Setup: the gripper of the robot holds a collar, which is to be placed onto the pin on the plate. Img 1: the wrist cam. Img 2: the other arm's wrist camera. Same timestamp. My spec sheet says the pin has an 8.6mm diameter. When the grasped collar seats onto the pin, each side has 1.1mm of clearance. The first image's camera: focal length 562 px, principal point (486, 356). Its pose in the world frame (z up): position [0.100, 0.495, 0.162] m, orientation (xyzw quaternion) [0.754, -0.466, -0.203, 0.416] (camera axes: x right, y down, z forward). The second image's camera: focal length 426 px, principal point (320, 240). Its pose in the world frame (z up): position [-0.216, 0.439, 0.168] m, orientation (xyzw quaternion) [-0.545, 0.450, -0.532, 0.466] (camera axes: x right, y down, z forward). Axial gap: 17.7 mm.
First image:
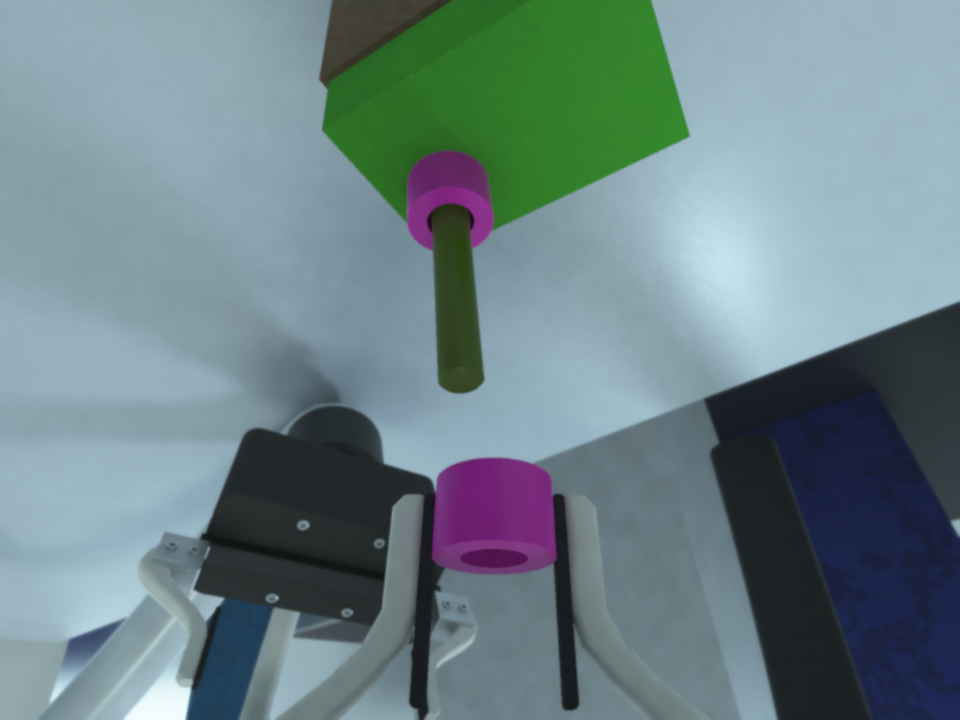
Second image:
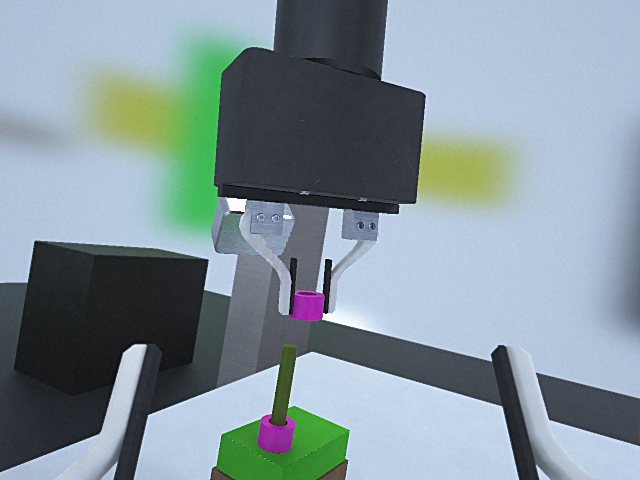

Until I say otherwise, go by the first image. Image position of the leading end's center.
(494, 480)
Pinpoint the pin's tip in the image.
(461, 383)
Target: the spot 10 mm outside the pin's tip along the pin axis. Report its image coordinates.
(464, 432)
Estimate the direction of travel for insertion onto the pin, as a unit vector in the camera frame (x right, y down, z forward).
[-0.08, -0.82, 0.57]
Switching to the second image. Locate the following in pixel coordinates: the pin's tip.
(290, 345)
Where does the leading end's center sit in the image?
(305, 316)
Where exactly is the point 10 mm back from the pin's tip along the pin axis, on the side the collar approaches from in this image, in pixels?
(293, 328)
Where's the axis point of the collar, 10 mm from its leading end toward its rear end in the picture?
(306, 299)
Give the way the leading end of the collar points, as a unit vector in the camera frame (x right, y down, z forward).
[-0.08, 1.00, 0.04]
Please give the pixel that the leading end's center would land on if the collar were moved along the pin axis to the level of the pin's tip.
(300, 347)
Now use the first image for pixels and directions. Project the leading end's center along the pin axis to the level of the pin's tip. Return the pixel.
(485, 392)
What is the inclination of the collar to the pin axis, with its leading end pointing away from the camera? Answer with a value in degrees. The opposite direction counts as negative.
0
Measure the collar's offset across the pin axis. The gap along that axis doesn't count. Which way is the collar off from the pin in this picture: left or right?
right
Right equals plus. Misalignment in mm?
4 mm
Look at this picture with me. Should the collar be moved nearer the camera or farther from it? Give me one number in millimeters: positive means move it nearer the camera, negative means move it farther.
+4 mm
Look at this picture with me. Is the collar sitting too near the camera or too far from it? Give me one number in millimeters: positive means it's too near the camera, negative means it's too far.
-4 mm
